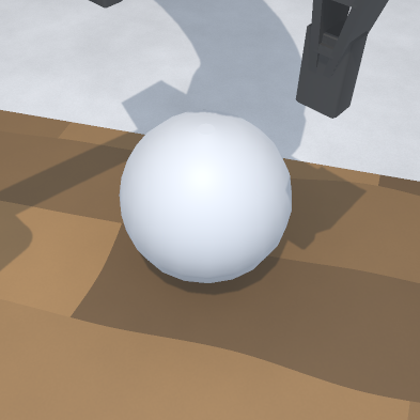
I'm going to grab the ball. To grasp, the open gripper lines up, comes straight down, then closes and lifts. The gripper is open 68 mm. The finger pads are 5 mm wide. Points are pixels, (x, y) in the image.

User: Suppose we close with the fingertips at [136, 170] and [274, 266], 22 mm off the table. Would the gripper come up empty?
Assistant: No
